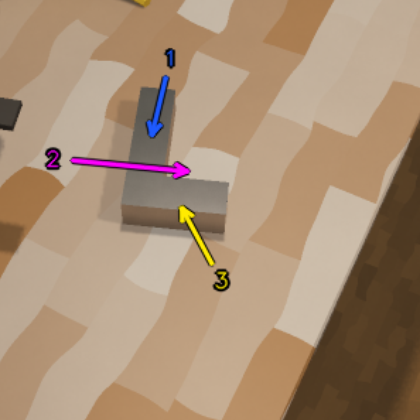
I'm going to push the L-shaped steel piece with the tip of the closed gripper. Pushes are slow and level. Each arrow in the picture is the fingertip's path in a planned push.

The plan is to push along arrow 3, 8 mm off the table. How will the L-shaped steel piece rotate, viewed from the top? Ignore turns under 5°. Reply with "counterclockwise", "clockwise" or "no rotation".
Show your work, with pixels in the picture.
The push goes from (211, 263) to (181, 208).
In the picture, it goes mostly up.
The center of mass is at (163, 170). Projected to the push's height, it's at (163, 175).
The push's line passes through the center of mass.
Pushing up, through the center of mass, slides it with almost no turn.
Answer: no rotation
